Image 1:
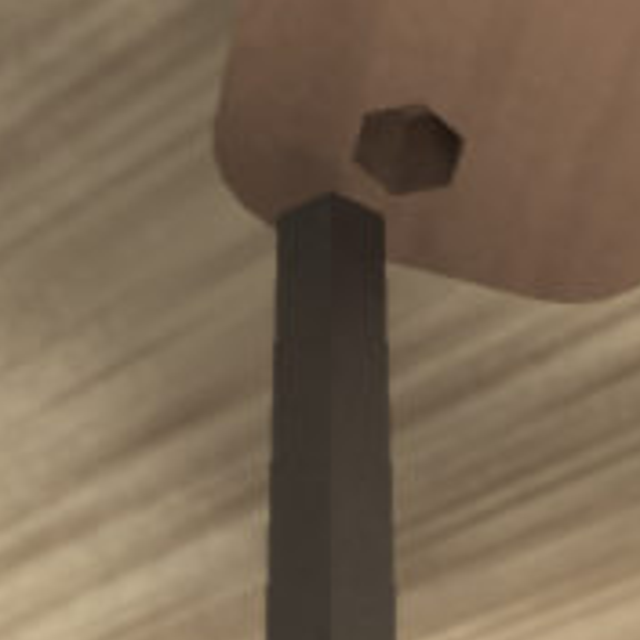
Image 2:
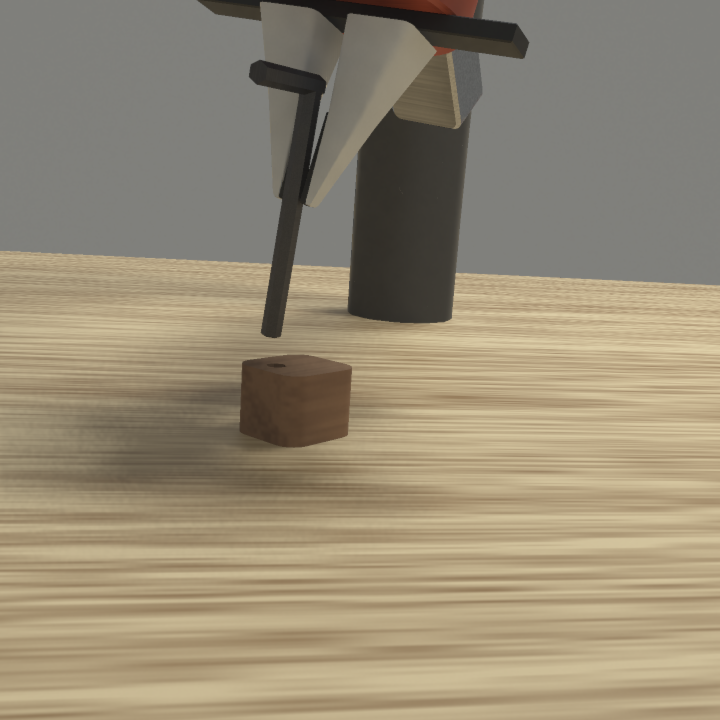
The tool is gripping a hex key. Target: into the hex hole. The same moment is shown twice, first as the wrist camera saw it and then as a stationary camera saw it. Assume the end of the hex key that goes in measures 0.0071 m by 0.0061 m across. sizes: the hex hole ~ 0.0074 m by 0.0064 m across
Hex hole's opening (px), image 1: [408, 150]
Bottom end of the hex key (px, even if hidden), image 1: [330, 234]
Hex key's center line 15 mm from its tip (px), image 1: [330, 411]
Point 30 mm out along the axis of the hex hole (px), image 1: [344, 496]
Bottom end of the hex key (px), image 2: [270, 335]
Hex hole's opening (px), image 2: [276, 365]
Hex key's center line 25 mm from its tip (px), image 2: [282, 264]
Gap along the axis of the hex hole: 9.8 mm
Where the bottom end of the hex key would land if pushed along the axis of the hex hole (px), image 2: [269, 363]
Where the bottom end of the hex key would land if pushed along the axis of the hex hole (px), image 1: [352, 135]
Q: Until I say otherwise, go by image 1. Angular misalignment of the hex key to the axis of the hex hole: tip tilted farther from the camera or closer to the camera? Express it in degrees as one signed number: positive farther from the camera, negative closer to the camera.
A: +1
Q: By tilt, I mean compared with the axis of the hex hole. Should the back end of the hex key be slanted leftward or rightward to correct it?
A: It should be slanted leftward.
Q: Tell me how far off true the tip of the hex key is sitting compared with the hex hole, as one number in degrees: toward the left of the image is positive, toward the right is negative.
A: 8°
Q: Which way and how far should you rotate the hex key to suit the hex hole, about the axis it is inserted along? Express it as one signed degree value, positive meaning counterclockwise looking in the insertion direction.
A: -12°
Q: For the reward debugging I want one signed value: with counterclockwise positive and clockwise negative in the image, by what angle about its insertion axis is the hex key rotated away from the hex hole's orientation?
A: 12°
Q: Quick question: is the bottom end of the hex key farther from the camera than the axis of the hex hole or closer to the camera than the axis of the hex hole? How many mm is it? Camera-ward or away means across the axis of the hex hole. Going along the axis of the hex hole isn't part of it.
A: 0.3 mm closer
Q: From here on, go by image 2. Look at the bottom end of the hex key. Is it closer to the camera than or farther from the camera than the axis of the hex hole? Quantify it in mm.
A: 2.6 mm farther
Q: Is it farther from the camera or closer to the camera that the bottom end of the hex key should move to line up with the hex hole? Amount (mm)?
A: 2.6 mm closer
